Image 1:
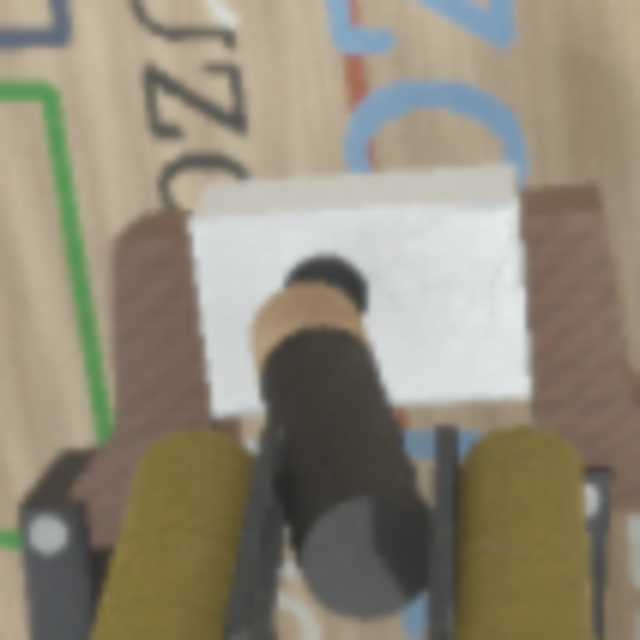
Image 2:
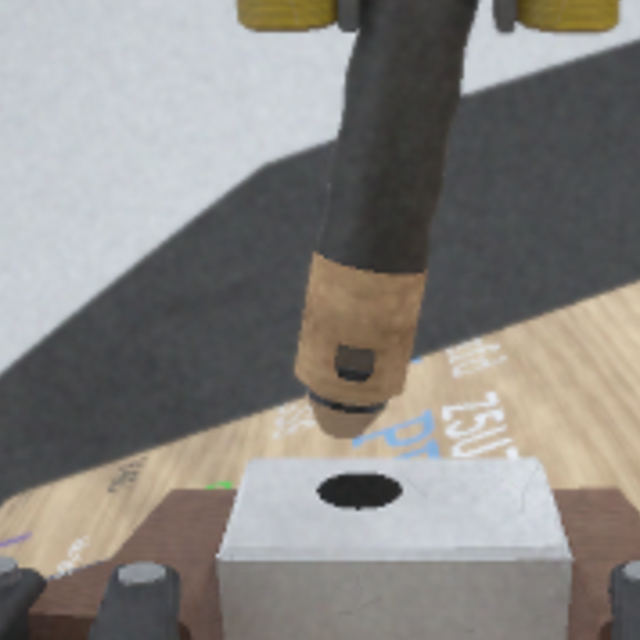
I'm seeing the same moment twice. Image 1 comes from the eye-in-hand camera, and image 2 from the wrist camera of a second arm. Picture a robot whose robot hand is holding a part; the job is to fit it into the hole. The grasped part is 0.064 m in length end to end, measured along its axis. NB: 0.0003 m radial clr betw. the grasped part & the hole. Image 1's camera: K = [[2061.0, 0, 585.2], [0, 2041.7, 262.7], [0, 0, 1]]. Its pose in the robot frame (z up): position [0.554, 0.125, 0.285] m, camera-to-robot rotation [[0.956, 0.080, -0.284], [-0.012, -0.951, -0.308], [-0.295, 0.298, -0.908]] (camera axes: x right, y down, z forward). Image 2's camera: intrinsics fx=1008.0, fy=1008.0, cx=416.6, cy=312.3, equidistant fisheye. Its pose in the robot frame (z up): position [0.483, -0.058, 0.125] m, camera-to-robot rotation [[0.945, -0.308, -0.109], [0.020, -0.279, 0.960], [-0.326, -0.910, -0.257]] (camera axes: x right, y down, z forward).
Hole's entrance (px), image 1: (325, 294)
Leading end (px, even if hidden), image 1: (301, 317)
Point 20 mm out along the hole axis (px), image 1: (310, 354)
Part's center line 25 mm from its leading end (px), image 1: (323, 396)
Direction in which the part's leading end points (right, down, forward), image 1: [-0.22, -0.29, 0.93]
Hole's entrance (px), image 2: (359, 490)
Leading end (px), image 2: (340, 430)
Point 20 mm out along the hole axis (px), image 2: (357, 327)
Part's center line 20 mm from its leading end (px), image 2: (370, 262)
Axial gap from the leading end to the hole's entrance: 7.7 mm
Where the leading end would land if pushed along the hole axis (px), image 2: (342, 490)
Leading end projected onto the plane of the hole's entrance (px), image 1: (308, 296)
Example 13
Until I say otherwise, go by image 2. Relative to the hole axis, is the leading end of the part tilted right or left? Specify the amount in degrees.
10 degrees left
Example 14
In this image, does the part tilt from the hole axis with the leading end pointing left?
Yes
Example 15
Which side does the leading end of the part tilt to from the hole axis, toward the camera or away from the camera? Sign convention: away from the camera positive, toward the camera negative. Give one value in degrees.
1
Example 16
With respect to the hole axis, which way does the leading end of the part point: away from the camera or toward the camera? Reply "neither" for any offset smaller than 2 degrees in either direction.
neither
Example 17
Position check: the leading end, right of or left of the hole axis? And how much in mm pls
2.1 mm left
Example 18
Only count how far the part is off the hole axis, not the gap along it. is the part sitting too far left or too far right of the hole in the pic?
too far left
